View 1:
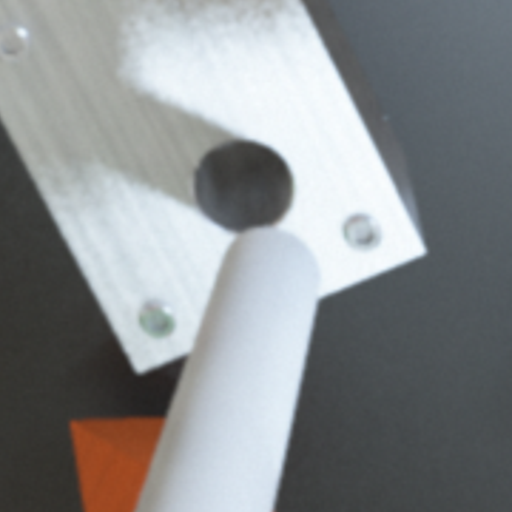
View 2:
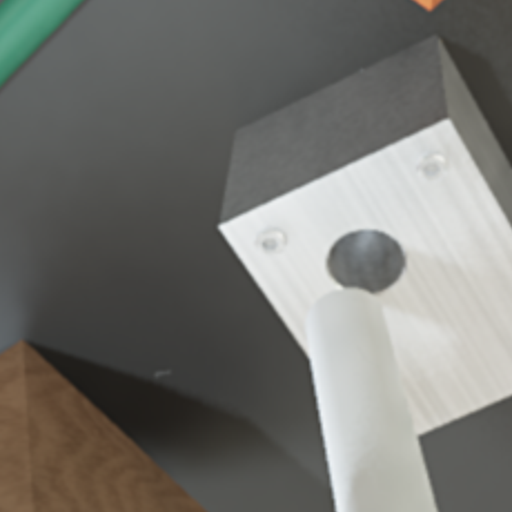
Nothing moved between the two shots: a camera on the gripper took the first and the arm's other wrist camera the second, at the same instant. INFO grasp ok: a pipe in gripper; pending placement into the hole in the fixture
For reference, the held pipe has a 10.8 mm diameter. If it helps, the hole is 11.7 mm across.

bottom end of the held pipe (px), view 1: [270, 273]
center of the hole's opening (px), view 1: [243, 188]
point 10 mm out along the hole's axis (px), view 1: [243, 226]
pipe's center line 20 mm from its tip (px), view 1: [243, 370]
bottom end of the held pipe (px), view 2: [345, 320]
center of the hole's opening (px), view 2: [366, 263]
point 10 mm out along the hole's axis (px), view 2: [366, 303]
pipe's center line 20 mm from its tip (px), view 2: [366, 417]
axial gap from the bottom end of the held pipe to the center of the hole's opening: 0.0167 m
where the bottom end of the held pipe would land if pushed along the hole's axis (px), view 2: [345, 252]
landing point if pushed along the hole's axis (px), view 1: [268, 206]
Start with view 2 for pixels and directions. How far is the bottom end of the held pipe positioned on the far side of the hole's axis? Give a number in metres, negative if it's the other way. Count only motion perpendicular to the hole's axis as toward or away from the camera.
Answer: -0.0021
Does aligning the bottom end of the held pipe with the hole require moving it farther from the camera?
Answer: yes
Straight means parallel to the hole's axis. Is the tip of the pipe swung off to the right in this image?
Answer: No.
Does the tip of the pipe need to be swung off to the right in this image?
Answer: Yes.
